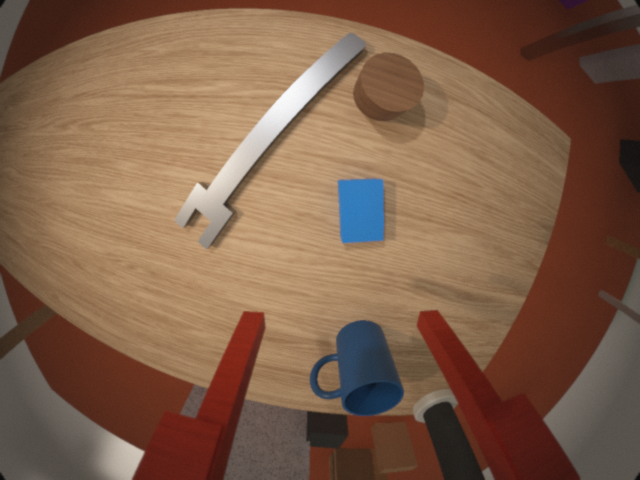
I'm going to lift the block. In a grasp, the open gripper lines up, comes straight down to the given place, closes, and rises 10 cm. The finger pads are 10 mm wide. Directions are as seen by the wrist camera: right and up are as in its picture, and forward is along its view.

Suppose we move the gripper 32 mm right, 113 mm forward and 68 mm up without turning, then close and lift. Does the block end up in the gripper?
No
